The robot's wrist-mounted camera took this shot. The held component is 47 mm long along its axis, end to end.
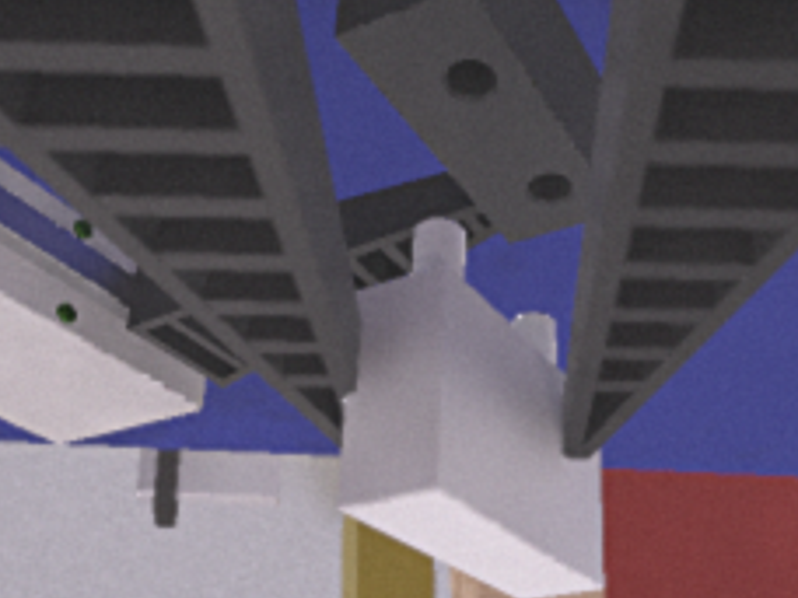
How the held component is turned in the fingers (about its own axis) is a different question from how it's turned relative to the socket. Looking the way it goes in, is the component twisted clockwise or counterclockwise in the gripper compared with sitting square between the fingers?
It's twisted counterclockwise in the gripper.

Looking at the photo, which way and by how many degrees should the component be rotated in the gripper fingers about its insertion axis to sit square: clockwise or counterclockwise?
clockwise, 30°

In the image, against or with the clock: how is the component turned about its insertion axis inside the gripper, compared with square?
against the clock

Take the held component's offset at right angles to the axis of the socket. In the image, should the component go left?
No

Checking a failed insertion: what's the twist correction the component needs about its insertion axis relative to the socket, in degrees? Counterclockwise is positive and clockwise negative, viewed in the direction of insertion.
-2°
